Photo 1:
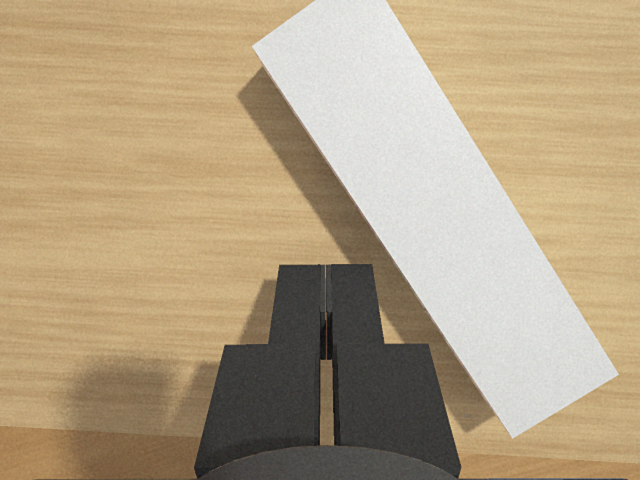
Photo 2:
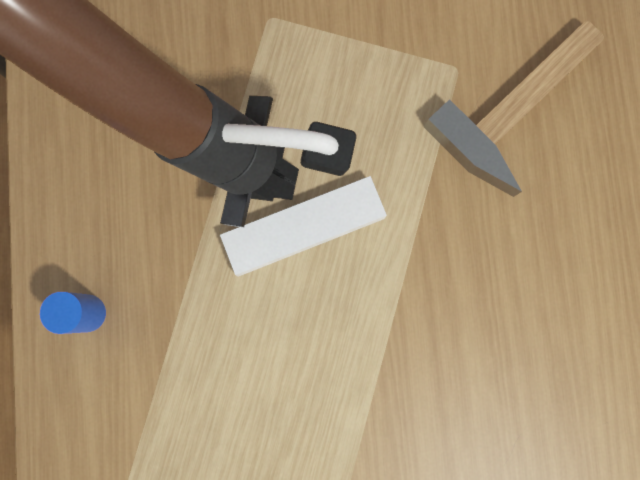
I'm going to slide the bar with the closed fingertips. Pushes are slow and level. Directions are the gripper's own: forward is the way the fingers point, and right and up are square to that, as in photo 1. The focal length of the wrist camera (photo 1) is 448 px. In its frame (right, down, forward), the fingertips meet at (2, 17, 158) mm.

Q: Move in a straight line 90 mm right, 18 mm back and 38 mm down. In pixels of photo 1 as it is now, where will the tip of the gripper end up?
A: (574, 401)

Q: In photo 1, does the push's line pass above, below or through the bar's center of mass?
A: Below it

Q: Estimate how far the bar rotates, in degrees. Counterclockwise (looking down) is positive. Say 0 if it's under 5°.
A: 19
